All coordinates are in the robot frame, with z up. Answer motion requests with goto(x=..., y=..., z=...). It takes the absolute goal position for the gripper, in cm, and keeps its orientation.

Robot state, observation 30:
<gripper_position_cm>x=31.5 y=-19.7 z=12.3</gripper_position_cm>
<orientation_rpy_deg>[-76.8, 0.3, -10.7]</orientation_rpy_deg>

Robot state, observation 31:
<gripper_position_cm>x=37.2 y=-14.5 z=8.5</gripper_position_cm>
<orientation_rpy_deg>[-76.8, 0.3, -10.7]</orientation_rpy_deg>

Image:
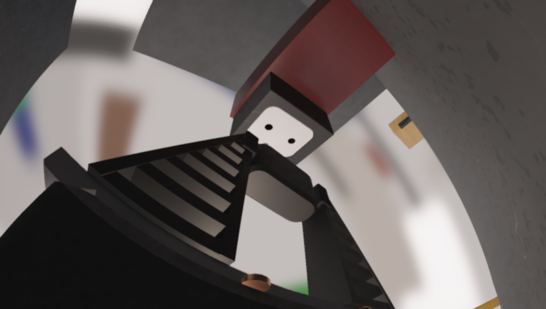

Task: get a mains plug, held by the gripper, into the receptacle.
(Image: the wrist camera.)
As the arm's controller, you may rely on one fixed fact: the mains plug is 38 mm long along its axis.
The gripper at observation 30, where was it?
x=31.5 y=-19.7 z=12.3
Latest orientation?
[-76.8, 0.3, -10.7]
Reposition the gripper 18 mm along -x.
goto(x=35.4, y=-14.5, z=8.5)
